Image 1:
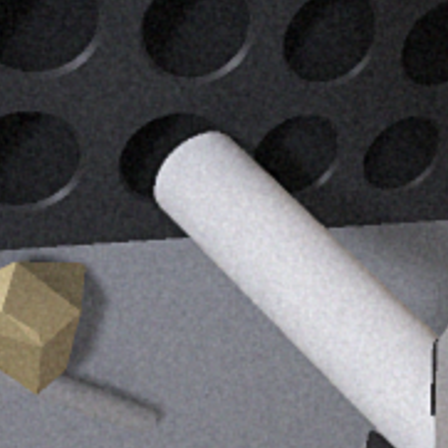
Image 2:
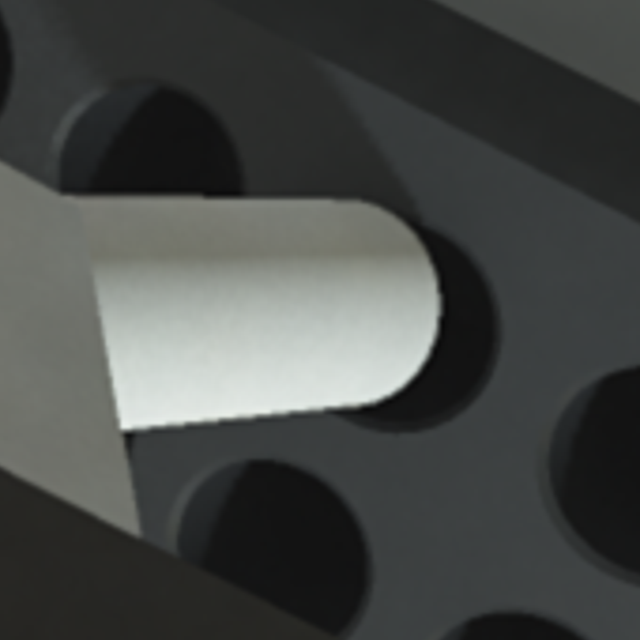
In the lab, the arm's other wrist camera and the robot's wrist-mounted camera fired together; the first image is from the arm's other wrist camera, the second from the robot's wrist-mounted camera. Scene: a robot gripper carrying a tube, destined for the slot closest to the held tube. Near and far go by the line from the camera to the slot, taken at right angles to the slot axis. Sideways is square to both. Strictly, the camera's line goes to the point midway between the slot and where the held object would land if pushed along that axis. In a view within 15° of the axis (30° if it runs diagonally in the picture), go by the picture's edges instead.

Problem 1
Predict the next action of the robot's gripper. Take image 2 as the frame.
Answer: Swing the tube's back end 13° down in the image and 6° toward the camera, pivoting on its tip. Shift the tube 0.32 cm down in the image and 0.10 cm toward the camera. Then guide it straight in.
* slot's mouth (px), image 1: (173, 160)
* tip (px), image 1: (193, 170)
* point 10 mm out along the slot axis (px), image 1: (193, 193)
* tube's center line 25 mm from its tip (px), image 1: (277, 253)
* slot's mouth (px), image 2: (387, 322)
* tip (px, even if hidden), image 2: (351, 302)
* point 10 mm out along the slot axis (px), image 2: (352, 344)
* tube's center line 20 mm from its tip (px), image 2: (228, 307)
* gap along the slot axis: 0.22 cm
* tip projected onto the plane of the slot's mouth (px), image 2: (359, 297)
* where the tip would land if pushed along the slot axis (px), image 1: (189, 163)
